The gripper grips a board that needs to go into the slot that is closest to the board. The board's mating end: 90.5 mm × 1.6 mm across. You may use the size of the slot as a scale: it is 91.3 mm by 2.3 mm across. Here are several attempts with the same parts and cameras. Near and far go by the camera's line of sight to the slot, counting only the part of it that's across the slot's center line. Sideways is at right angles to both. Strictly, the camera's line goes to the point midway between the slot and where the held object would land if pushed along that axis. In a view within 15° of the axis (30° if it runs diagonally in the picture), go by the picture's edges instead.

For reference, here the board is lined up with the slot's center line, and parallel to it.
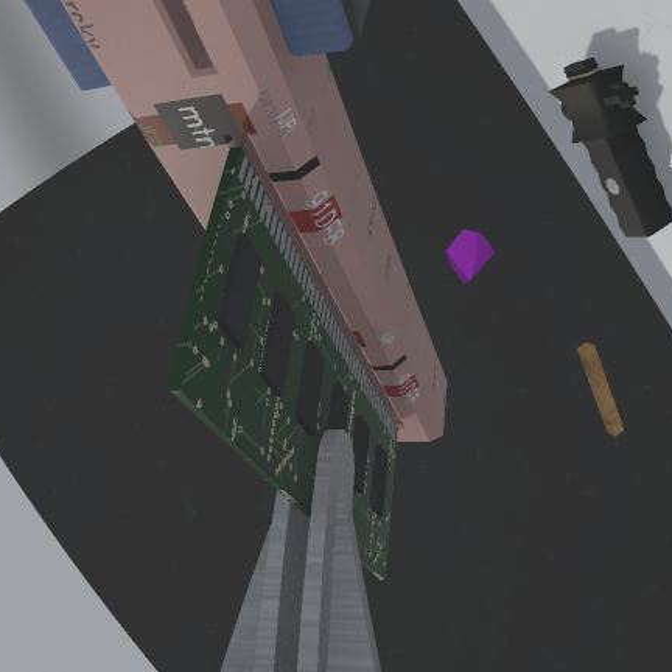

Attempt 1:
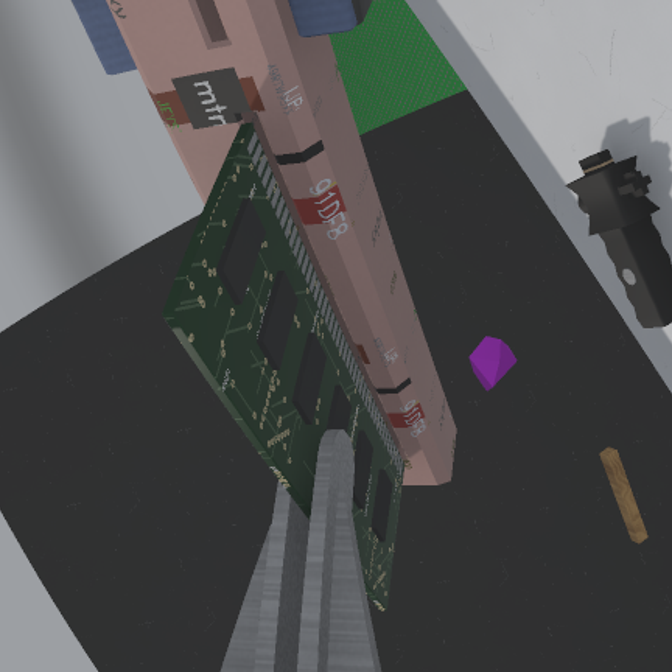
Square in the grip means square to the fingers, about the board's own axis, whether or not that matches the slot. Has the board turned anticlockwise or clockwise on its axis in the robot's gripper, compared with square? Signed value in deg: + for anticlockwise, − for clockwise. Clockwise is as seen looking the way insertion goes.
+2.2

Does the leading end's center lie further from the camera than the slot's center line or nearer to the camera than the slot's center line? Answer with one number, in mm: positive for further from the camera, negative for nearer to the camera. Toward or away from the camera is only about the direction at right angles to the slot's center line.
+0.3

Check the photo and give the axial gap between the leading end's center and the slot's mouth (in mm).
0.7

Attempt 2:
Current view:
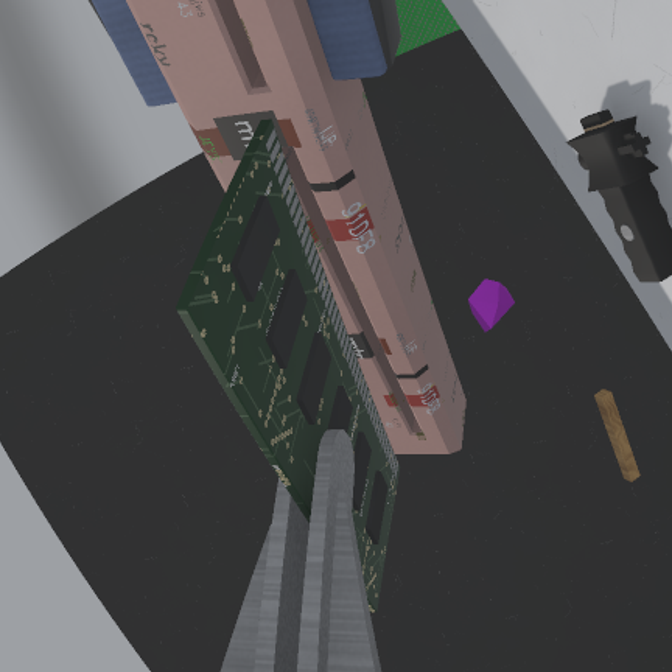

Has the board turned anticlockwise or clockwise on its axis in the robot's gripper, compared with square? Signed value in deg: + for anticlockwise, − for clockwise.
-0.2

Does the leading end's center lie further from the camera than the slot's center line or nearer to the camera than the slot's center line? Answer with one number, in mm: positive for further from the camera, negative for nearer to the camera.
-9.6

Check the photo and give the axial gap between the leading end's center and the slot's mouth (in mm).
8.3
